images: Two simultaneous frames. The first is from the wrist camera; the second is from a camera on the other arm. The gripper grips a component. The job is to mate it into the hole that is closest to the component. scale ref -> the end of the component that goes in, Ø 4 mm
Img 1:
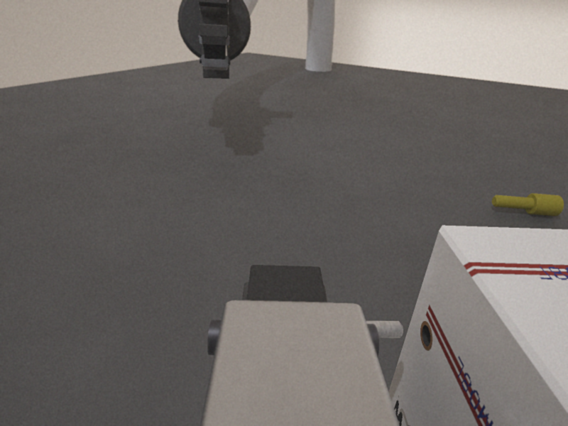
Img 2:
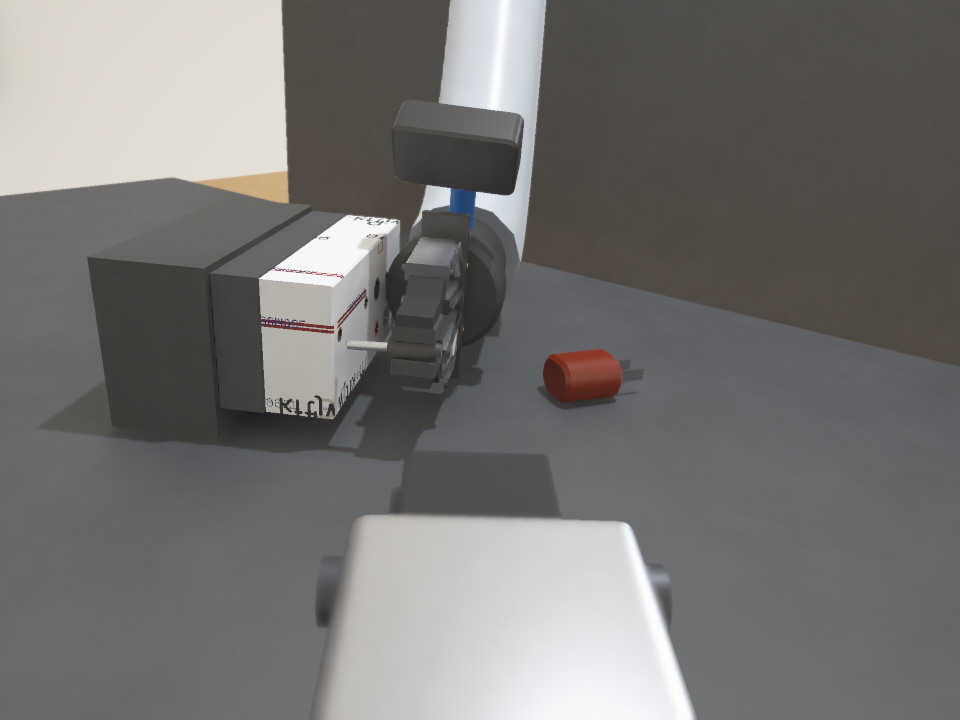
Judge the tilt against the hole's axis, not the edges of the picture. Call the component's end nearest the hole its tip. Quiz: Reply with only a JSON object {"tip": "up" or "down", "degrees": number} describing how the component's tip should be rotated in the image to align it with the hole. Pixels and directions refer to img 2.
{"tip": "up", "degrees": 2}
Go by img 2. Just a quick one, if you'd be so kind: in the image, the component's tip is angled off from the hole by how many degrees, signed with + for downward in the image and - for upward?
+2°
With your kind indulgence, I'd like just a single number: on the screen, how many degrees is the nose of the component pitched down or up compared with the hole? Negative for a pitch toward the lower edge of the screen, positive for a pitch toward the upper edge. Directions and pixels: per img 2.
-2°
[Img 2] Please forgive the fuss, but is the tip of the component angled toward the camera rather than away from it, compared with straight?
Yes
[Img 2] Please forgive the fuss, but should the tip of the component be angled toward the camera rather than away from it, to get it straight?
No
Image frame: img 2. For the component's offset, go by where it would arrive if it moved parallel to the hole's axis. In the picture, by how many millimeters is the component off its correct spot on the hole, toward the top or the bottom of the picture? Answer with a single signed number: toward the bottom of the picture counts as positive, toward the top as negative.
+4 mm
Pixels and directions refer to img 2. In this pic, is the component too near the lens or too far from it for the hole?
Too near
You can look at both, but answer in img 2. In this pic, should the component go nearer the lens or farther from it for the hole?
Farther
